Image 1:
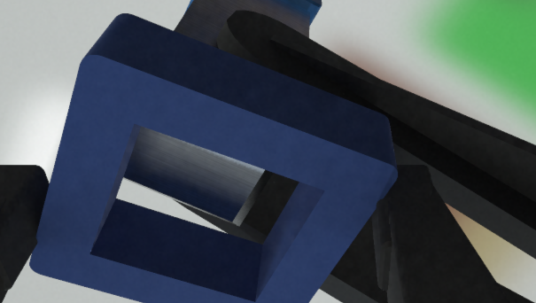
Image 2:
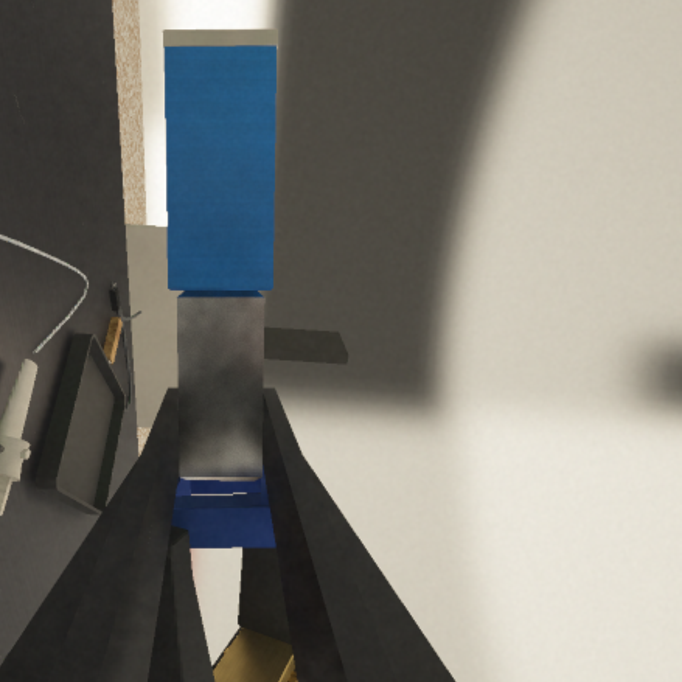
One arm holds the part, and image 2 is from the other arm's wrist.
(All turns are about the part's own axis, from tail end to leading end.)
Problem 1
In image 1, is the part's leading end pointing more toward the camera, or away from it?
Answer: away
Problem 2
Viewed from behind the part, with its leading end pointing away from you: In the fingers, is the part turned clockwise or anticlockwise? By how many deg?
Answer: clockwise, 25.2°
